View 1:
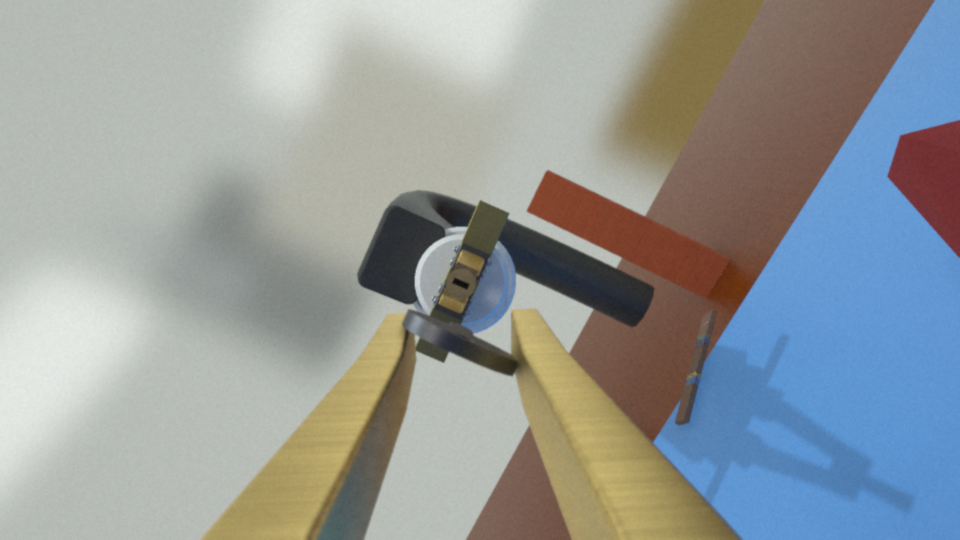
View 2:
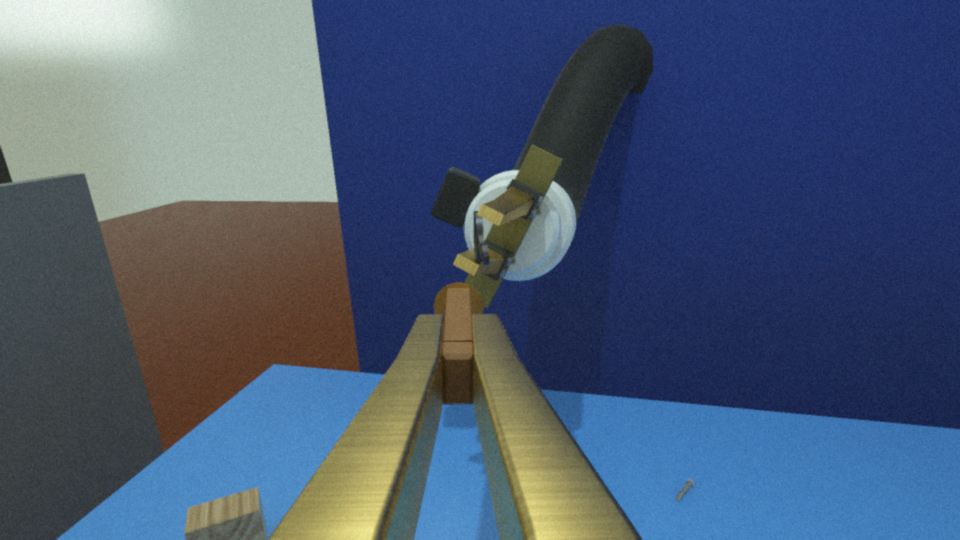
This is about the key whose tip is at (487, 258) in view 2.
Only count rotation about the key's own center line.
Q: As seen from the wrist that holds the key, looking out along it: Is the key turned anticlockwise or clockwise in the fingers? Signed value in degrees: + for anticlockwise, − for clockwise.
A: -27

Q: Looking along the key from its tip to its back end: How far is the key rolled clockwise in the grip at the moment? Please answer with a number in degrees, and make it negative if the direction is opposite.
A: -27

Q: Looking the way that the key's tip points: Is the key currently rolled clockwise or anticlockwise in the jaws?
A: Clockwise

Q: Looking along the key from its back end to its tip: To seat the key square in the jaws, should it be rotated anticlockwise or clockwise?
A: Anticlockwise

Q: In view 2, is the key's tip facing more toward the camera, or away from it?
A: Toward
